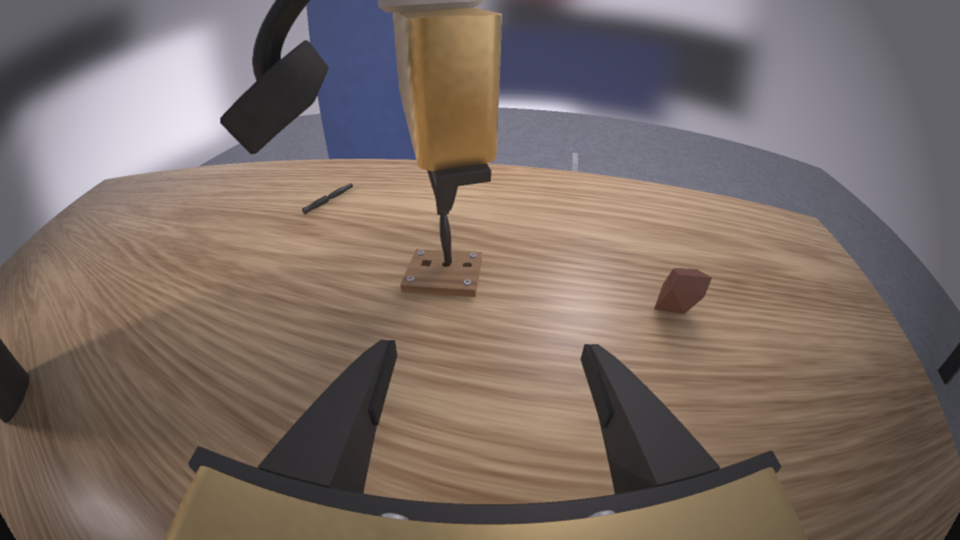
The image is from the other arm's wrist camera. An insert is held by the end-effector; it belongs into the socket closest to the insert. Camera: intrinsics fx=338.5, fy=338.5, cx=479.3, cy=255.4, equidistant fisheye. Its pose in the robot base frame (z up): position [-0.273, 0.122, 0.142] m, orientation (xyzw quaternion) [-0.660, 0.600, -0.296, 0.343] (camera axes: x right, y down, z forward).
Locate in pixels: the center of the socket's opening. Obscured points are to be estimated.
[446, 264]

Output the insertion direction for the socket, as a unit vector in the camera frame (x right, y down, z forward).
[0.02, 0.81, 0.59]

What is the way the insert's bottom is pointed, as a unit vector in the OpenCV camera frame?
[0.05, 0.89, 0.45]

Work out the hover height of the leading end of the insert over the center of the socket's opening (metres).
0.001 m

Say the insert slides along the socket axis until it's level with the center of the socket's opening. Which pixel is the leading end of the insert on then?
[448, 263]

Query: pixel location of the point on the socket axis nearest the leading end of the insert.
[446, 263]

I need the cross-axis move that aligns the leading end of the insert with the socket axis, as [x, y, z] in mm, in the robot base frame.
[-1.0, 1.2, 0.0]

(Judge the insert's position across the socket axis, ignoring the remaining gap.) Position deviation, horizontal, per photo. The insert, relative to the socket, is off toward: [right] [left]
Right

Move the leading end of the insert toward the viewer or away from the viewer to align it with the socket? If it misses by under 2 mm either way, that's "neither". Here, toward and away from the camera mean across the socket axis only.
neither

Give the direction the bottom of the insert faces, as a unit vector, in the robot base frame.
[-0.16, -0.05, -0.99]

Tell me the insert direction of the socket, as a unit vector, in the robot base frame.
[0.00, 0.00, -1.00]

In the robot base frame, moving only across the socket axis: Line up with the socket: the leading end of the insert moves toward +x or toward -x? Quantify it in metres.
-x, 0.001 m

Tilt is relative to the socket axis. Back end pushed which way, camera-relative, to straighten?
Toward the camera.

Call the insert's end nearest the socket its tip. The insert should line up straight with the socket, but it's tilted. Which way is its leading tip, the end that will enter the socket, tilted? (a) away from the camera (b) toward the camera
b

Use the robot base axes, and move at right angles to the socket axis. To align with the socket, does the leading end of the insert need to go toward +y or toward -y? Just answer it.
+y
